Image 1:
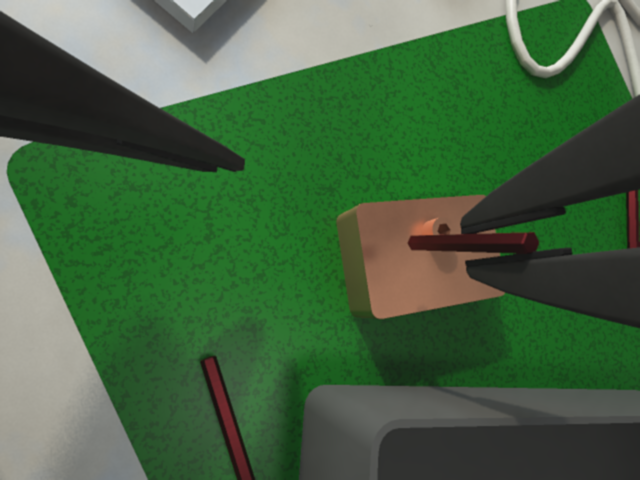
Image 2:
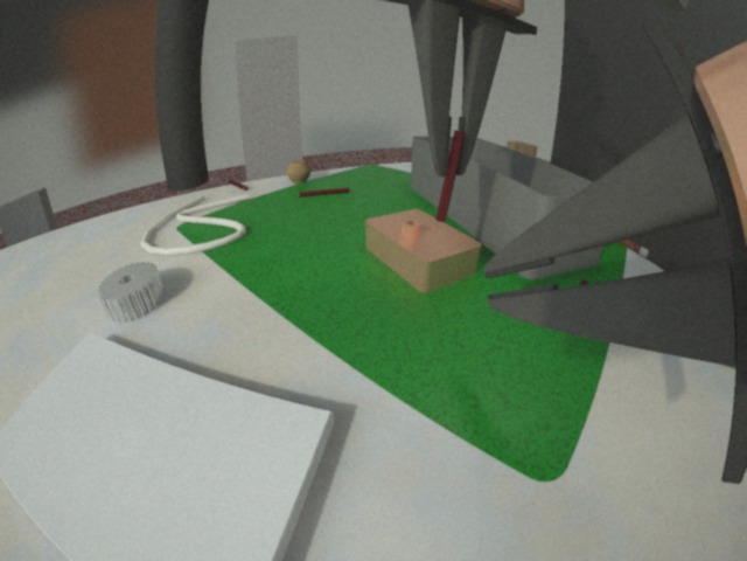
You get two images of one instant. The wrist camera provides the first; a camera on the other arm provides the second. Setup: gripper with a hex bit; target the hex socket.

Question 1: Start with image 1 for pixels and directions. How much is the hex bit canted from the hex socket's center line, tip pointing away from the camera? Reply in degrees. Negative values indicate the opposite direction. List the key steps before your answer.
If it were straight, the hex bit would be seen about 35° from end-on
It's seen about 33° from end-on
Its back end leans 35 - 33 = 2° towards the camera, so its tip points away from the camera
Answer: 2
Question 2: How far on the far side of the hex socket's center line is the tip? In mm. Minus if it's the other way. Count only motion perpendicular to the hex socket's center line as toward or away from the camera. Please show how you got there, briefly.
Image 1: tip at (413, 242), hex socket at (444, 230)
Image 2: tip at (440, 220), hex socket at (411, 222)
Let g be the gap along the axis, d the offset away from image 1's camera, and s the offset downward in image 1
s ≈ 1.6 mm
In image 1 it looks -12.2 mm out along the axis: 0.63 g + 0.78 d - 0.01 s = -12.2
In image 2 it looks 2.6 mm out along the axis: 0.92 g + 0.28 d + 0.27 s = 2.6
Solving: g = 9.4 mm, d = -23.2 mm
Answer: -23.2
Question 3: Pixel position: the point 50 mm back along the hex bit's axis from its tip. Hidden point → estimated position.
(513, 242)
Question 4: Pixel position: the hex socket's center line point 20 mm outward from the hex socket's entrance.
(476, 221)
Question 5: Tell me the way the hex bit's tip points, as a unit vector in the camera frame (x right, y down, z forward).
[-0.35, 0.00, 0.94]
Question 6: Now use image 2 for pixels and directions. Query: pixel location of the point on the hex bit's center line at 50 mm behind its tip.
(457, 140)
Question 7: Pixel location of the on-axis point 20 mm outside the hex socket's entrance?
(413, 194)
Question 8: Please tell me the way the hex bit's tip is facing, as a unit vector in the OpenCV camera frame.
[-0.14, 0.86, 0.49]
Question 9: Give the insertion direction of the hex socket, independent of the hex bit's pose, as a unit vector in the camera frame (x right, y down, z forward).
[0.00, 0.84, 0.54]
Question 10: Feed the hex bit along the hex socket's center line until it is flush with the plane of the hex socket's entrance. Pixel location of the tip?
(438, 234)
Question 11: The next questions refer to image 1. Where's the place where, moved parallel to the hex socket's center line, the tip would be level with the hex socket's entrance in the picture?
(401, 245)
